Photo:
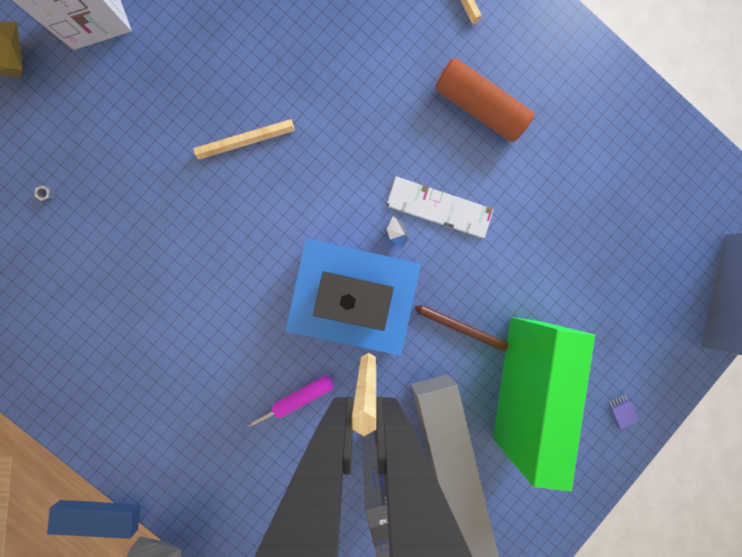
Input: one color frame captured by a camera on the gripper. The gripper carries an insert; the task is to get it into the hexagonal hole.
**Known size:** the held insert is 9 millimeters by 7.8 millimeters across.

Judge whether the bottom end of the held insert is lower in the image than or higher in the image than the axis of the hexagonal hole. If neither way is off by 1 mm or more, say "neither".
Lower
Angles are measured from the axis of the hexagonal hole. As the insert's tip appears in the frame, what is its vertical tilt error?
Tip tilted up
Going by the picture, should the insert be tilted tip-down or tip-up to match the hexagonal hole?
tip-down
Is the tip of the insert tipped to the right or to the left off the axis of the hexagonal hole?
Right
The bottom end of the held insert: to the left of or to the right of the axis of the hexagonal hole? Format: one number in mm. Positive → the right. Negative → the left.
11.3
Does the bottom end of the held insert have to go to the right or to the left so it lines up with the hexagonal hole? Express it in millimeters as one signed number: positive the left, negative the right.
11.3
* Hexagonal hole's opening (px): [347, 302]
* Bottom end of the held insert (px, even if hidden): [368, 360]
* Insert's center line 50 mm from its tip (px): [365, 396]
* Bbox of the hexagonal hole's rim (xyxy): [339, 293, 355, 310]
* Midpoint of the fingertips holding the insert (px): [365, 403]
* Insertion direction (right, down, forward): [-0.05, -0.01, 1.00]
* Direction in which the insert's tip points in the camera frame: [0.01, -0.04, 1.00]
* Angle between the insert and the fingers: 21°
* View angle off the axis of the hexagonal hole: 4°
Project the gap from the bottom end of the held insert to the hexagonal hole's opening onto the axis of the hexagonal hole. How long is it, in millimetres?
Unclear when looking along the axis: about 6 to 26 mm. A look from the side would help.
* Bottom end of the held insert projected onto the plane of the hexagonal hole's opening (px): [367, 355]
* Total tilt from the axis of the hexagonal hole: 4°
